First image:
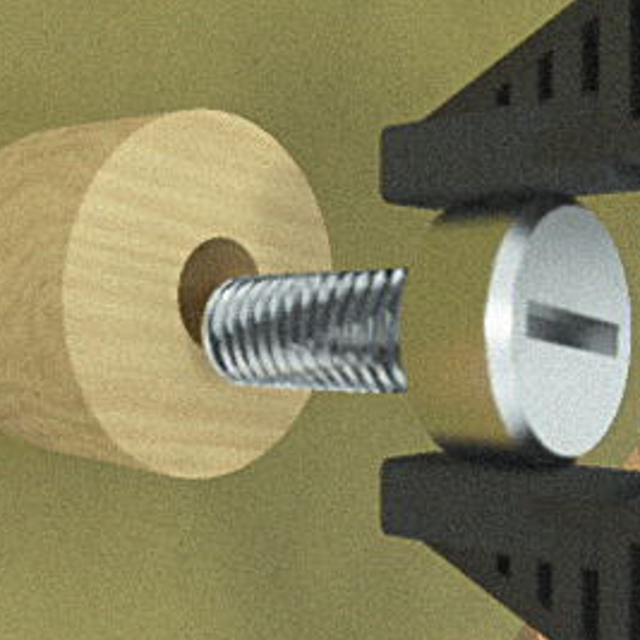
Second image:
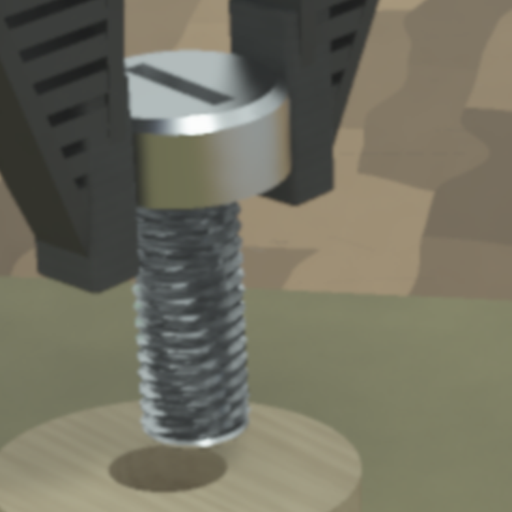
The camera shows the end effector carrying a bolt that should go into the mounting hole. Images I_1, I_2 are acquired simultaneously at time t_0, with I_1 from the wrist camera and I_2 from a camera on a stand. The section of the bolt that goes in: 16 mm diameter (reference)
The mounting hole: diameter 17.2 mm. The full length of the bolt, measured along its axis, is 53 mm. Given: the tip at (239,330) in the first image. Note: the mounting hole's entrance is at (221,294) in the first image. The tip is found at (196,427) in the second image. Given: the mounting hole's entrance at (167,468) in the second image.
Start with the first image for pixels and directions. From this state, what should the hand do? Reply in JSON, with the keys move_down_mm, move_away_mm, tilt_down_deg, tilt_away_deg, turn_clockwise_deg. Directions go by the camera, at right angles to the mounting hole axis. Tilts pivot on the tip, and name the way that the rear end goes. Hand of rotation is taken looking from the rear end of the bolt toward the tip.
{"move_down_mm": -5.1, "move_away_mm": 0.8, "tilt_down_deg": 3, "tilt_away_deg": 1, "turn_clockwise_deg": 0}
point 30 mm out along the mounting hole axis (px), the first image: (384,300)
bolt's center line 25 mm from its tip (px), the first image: (376,330)
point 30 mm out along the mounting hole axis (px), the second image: (161,272)
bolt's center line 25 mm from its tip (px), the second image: (187,267)
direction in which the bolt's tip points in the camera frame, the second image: [0.03, 0.92, 0.39]
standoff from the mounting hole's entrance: 5.0 mm
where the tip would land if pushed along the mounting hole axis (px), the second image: (197,459)
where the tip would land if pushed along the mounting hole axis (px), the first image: (215,329)
